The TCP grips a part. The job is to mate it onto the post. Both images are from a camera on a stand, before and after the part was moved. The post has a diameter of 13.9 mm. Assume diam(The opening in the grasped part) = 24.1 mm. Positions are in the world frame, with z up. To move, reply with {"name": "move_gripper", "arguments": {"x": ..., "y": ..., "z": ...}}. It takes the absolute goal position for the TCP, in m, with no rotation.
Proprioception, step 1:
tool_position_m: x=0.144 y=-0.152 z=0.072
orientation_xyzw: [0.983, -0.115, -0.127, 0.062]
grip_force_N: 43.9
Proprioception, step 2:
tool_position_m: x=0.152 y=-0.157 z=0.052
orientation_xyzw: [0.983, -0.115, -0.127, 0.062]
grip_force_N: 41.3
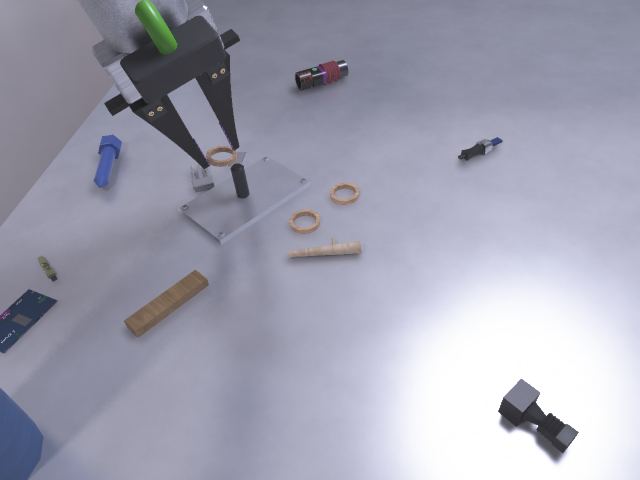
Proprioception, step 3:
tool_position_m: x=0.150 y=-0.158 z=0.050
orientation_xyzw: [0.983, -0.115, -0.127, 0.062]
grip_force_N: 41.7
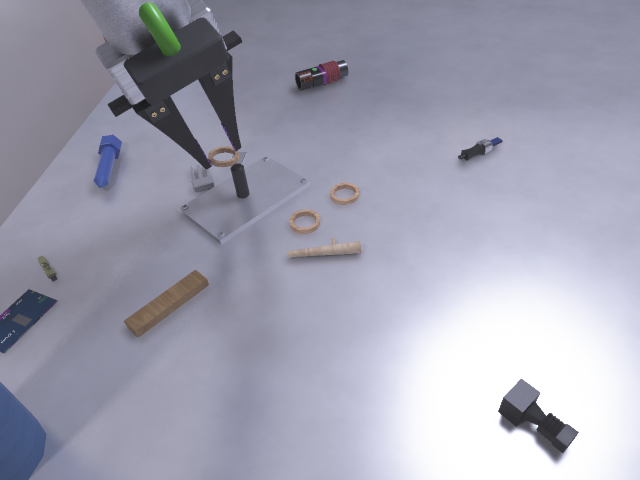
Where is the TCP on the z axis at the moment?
0.050
